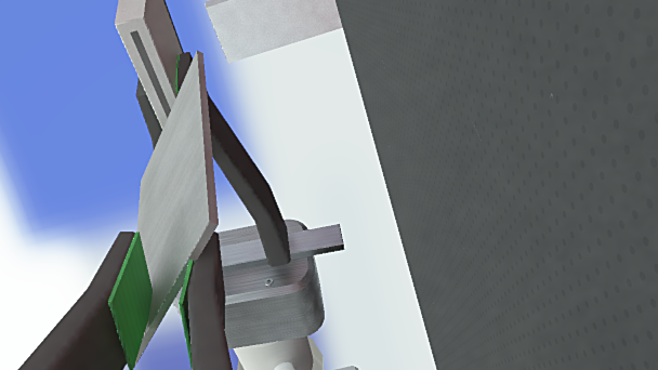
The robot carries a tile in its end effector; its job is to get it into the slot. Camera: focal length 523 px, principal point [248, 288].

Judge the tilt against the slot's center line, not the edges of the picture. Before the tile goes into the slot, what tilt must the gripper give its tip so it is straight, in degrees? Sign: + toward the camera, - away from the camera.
+8.9°
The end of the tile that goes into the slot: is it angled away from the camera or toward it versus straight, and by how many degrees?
Away from the camera, 8.9°
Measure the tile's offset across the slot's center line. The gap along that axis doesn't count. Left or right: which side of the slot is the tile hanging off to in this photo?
right
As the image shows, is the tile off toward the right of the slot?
Yes
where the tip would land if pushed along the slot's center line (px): [170, 107]
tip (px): [169, 122]
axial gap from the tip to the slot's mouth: 0.0092 m
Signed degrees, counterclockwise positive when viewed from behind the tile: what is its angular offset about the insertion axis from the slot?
-41.2
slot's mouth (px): [164, 103]
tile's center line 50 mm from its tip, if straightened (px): [163, 220]
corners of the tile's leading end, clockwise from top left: [196, 50], [203, 53], [146, 182], [140, 180]
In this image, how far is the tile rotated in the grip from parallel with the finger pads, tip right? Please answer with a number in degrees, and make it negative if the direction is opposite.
-9.5
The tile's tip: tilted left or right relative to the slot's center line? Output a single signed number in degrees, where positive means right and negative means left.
-1.1
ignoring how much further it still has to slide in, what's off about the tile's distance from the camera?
it's too far
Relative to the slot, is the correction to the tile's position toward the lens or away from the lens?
Toward the lens
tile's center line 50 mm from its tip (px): [168, 202]
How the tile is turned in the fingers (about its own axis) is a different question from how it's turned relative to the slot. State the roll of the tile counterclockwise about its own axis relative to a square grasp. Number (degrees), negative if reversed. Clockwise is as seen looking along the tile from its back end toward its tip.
-30.6
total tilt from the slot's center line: 9.0 degrees
